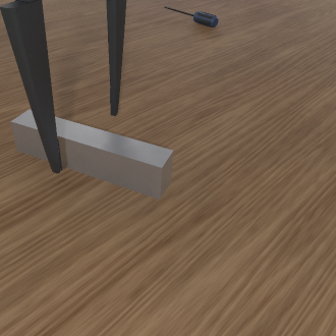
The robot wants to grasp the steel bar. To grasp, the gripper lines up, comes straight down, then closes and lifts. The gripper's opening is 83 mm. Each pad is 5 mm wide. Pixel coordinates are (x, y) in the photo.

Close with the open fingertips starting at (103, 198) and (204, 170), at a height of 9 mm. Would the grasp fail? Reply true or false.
true
